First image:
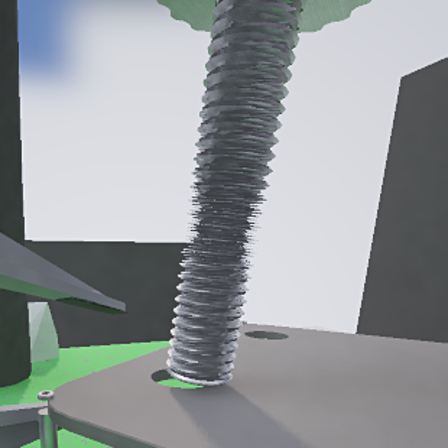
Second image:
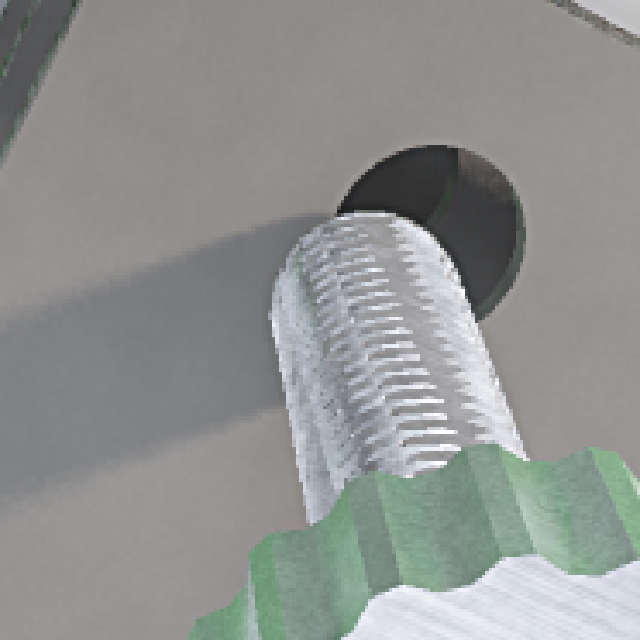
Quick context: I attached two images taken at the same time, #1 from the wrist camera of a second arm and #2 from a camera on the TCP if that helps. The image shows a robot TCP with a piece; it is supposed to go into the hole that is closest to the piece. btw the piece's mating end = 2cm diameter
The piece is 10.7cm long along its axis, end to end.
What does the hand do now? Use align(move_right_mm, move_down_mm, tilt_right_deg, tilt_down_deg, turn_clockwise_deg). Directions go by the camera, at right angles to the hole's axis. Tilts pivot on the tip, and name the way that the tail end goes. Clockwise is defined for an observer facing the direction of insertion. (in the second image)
align(7.1, -4.7, 3, -6, 0)
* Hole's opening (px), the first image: [183, 377]
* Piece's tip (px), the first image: [198, 374]
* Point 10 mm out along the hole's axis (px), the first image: [184, 347]
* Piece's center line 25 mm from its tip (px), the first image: [211, 291]
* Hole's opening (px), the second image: [427, 245]
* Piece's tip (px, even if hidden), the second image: [362, 297]
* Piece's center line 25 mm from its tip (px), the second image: [389, 391]
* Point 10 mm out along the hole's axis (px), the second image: [446, 269]
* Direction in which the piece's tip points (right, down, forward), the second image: [0.03, -0.53, 0.85]
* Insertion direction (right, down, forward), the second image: [-0.03, -0.44, 0.90]
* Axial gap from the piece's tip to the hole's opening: 3.4 mm
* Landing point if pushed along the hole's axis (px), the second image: [357, 288]
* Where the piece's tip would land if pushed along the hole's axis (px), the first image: [197, 385]
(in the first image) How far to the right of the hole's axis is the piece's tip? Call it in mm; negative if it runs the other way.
4.6
